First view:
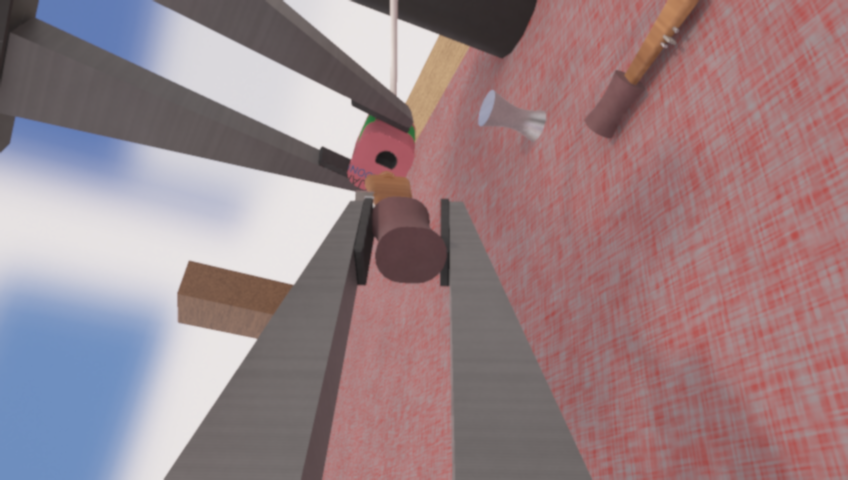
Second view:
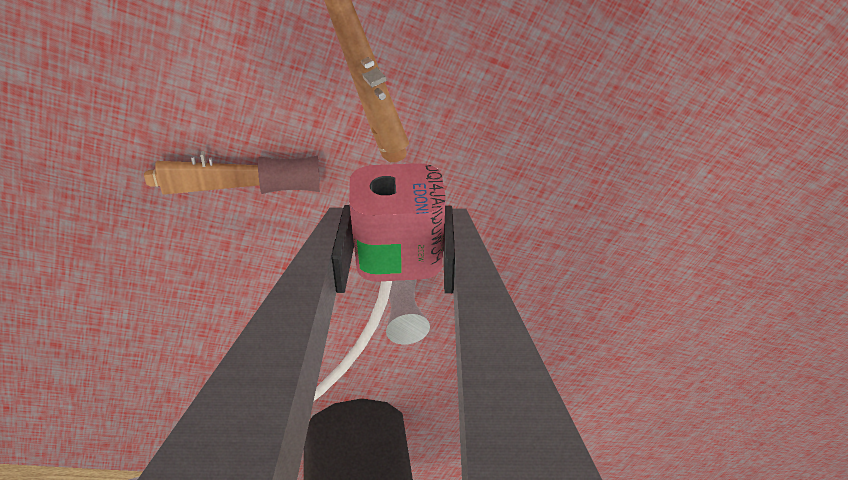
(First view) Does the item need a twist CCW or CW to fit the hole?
It needs an 18° twist CW.
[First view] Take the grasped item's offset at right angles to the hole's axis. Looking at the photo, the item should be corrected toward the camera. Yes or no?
Yes
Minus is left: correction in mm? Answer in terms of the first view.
-0.9 mm
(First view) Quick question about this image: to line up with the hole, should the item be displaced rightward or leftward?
It should be displaced leftward.
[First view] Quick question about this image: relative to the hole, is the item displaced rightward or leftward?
It's displaced rightward.
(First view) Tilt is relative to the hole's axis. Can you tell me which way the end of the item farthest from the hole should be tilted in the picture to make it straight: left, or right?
Left
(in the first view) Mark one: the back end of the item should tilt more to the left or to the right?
left
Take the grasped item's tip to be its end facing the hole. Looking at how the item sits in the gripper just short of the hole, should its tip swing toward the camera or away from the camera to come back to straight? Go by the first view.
Its tip should swing 15° toward the camera.
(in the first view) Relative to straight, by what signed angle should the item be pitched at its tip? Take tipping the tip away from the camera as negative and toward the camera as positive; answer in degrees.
+15°
